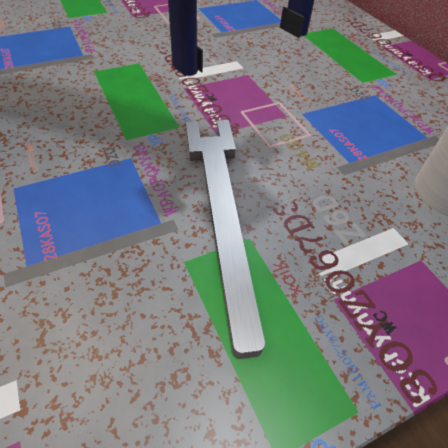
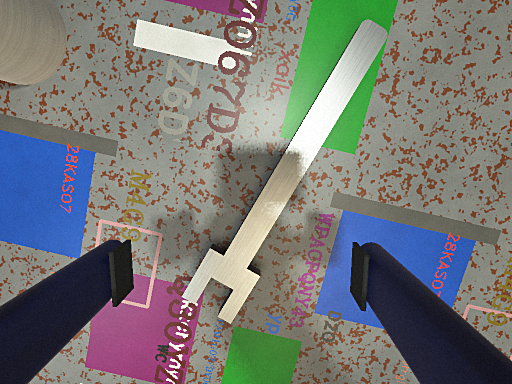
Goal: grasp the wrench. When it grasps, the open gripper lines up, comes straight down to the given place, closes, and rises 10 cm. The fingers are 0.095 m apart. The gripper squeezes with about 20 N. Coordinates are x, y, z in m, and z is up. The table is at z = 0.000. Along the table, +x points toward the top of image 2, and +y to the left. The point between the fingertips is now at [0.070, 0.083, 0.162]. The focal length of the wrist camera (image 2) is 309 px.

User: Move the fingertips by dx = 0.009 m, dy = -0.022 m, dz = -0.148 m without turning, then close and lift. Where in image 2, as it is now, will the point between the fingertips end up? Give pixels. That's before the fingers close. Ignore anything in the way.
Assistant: [277, 192]

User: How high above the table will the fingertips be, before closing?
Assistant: 0.014 m

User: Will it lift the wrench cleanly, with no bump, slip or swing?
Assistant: No

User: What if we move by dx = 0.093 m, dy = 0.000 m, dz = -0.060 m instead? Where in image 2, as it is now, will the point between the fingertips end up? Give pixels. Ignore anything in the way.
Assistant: [247, 73]

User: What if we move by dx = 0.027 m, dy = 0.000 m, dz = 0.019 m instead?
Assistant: [236, 214]

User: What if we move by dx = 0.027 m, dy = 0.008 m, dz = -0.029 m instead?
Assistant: [229, 193]
